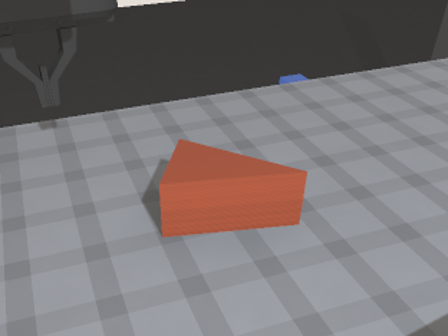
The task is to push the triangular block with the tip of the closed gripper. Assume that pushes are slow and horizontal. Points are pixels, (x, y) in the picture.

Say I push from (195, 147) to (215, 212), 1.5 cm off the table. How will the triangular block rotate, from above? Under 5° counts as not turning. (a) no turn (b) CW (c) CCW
c
